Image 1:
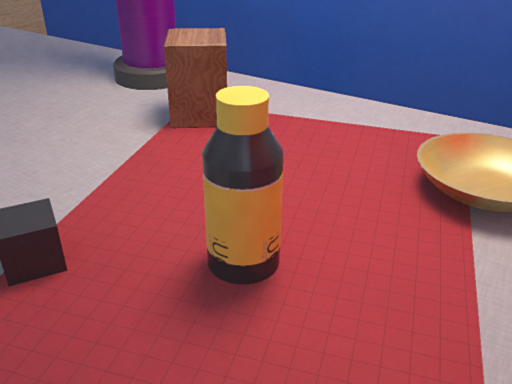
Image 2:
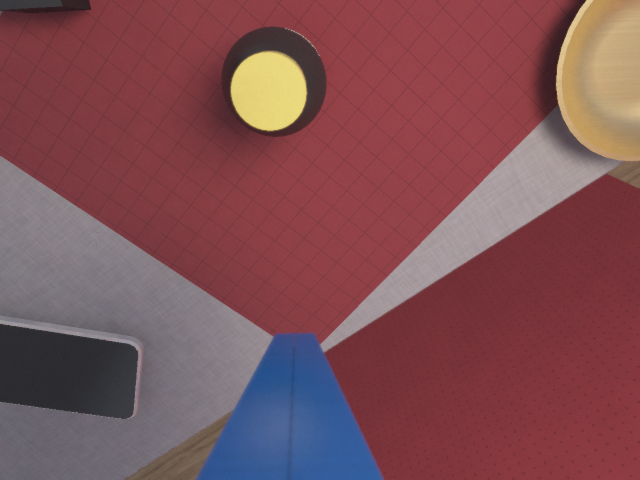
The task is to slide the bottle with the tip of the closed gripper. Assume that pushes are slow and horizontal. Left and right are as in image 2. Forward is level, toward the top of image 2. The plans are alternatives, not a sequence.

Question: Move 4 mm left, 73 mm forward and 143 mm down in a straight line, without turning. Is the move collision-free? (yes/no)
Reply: no

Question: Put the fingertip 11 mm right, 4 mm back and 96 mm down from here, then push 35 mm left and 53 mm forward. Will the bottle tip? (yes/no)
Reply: yes

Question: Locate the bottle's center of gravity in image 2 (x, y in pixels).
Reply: (277, 78)

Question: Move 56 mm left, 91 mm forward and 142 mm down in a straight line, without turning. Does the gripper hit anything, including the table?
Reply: No.
